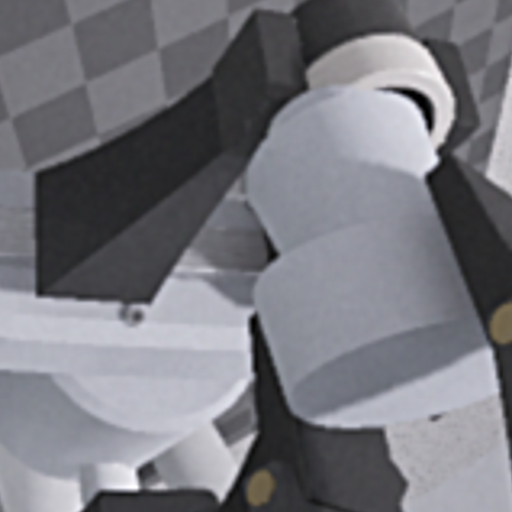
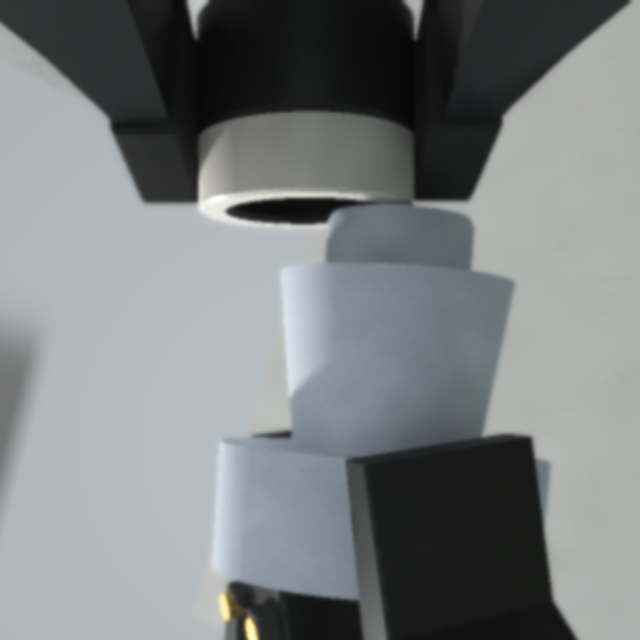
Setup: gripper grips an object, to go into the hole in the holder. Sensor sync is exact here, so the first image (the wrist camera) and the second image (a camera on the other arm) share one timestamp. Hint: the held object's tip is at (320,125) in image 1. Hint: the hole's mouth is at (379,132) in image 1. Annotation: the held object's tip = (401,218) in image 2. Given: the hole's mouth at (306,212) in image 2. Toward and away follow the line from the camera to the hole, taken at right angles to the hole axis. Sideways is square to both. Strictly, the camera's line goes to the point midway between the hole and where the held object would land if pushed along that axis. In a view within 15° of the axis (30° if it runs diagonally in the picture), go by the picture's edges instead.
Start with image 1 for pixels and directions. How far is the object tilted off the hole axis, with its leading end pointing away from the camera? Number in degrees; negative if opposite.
-3
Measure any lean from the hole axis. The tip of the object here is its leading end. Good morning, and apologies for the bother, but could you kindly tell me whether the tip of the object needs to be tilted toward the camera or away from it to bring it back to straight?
Away
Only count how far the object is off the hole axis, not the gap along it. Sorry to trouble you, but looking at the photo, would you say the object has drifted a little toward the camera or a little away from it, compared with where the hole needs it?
toward
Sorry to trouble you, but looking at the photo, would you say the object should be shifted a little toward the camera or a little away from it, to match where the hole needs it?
away
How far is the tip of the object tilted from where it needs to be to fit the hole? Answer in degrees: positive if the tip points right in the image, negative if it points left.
-2°
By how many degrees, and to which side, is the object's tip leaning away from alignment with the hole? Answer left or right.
2 degrees, left
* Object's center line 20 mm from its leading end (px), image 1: (364,221)
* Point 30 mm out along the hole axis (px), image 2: (307,443)
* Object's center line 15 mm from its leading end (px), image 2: (392,334)
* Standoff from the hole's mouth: 1 mm
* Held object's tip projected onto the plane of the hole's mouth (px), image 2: (401,212)
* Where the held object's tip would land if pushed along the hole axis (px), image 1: (318,122)
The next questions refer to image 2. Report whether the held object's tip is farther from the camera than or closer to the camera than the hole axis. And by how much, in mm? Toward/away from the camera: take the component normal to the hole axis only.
1 mm farther
